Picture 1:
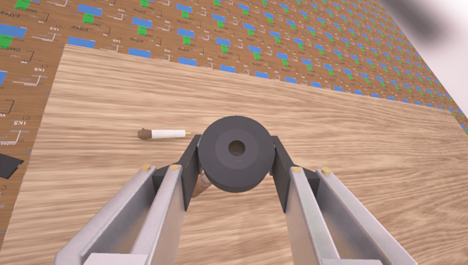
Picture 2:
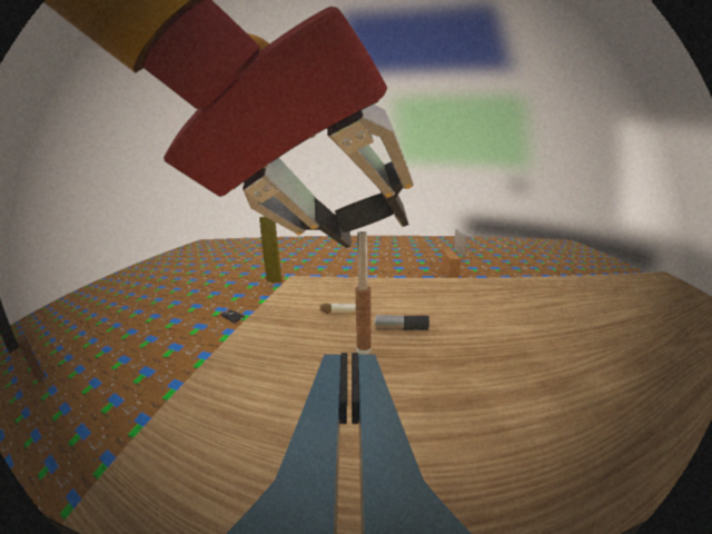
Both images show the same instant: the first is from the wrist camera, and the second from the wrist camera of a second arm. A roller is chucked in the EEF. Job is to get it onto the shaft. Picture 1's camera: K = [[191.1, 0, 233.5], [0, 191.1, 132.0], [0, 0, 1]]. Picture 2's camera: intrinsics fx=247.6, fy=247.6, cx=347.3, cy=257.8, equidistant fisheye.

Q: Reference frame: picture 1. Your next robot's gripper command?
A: Swing the roller's tail end 19.7 deg right, pivoting on its leading end. Shift the roller 6.5 mm left and 1.4 mm down in the image. Then push it straight on.
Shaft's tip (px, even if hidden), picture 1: (223, 163)
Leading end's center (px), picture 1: (235, 158)
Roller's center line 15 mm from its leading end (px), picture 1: (236, 151)
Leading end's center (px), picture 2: (369, 222)
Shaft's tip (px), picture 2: (361, 232)
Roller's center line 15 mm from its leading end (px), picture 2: (363, 206)
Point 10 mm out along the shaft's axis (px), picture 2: (361, 221)
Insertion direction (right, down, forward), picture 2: [0.04, 0.96, 0.28]
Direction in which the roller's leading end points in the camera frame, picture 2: [0.36, 0.92, 0.17]
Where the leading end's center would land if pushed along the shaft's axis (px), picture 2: (369, 232)
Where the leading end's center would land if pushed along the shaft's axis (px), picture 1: (231, 162)
